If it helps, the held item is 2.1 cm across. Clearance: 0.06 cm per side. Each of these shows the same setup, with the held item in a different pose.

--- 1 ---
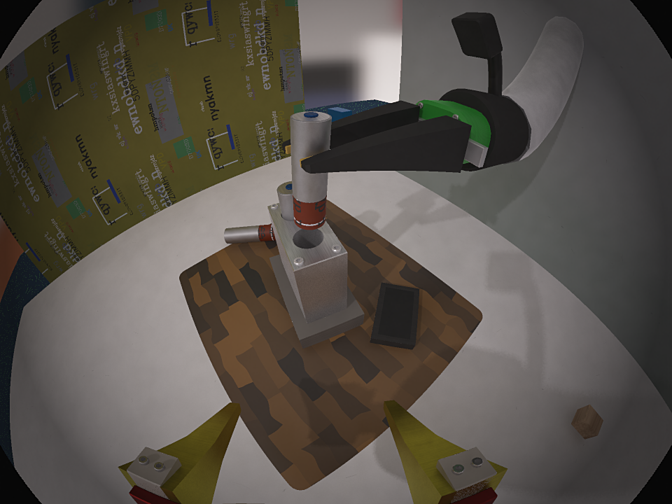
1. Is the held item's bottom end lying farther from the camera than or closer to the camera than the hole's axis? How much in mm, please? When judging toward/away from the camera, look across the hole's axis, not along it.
0.5 mm farther
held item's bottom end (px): (309, 219)

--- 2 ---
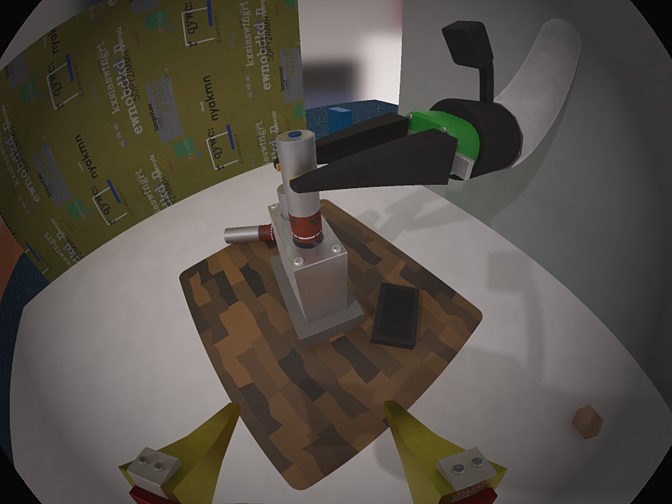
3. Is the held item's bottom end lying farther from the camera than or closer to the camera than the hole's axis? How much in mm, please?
0.0 mm
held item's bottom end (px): (307, 233)

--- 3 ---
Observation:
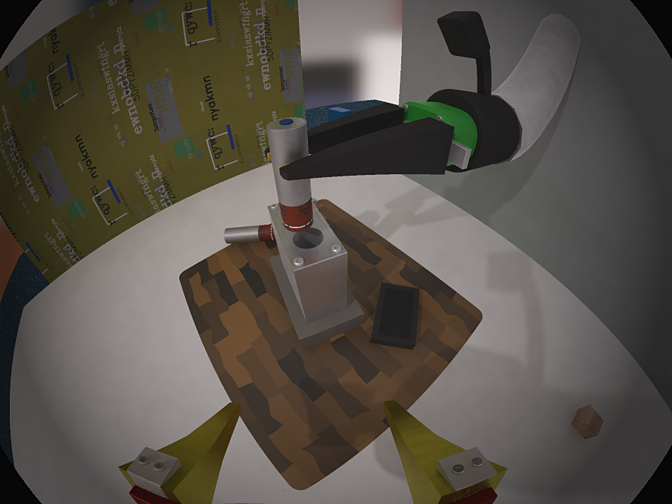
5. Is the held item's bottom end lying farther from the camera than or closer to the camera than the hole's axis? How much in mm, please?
4.1 mm farther
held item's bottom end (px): (298, 221)
